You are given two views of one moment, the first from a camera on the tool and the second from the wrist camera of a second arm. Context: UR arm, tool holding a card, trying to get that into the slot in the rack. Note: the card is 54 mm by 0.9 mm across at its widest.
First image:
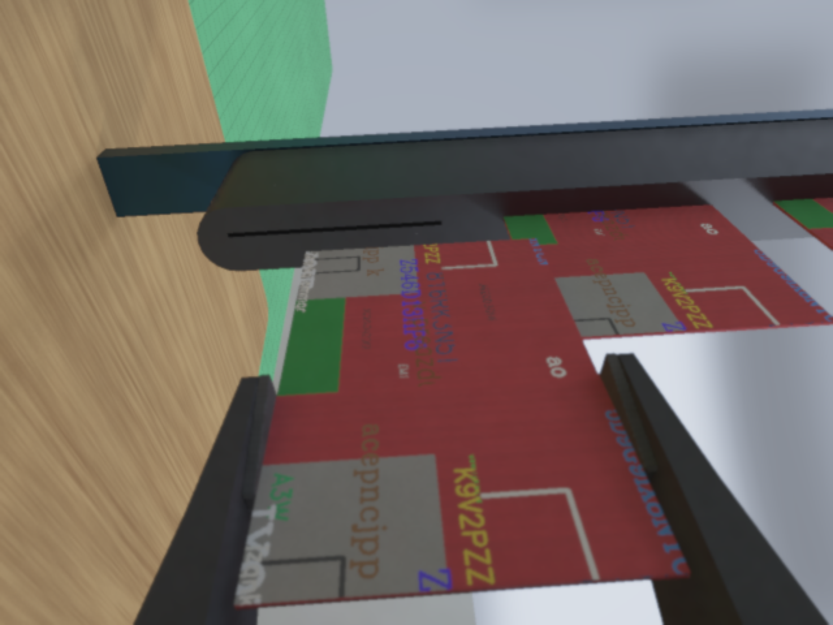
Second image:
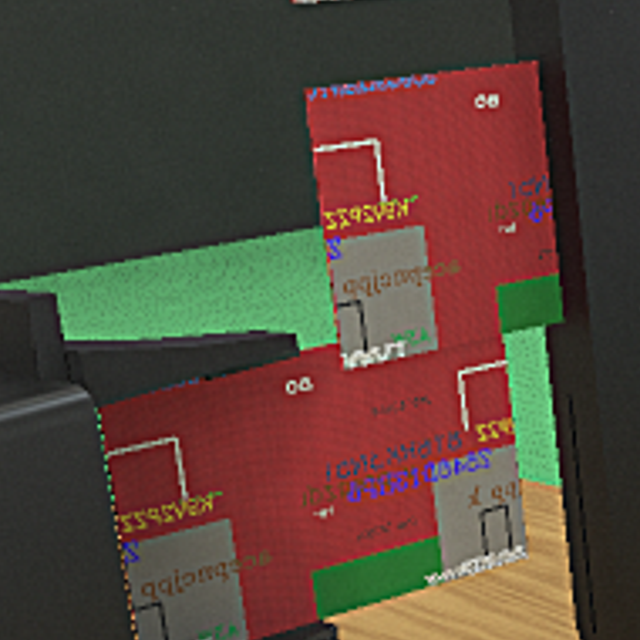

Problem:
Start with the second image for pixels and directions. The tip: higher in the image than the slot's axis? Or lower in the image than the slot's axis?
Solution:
Higher

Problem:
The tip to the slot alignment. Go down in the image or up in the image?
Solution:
Down

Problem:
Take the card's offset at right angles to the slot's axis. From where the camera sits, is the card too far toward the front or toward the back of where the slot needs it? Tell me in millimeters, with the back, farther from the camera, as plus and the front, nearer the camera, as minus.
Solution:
-5.5 mm

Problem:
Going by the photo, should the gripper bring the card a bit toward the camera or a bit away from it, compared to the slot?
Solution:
A bit away from the camera, 5.5 mm.
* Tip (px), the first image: [421, 246]
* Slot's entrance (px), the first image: [335, 229]
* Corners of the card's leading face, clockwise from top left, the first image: [311, 251], [530, 238], [529, 241], [312, 254]
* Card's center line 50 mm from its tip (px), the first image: [439, 388]
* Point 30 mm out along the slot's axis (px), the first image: [327, 292]
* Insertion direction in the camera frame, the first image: [-0.05, -0.56, 0.82]
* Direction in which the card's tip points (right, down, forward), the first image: [-0.05, -0.56, 0.82]
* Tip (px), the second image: [514, 434]
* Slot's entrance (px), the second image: [582, 515]
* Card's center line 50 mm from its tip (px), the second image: [297, 490]
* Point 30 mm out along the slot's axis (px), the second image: [463, 550]
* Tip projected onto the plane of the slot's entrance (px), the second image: [569, 420]
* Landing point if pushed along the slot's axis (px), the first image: [418, 220]
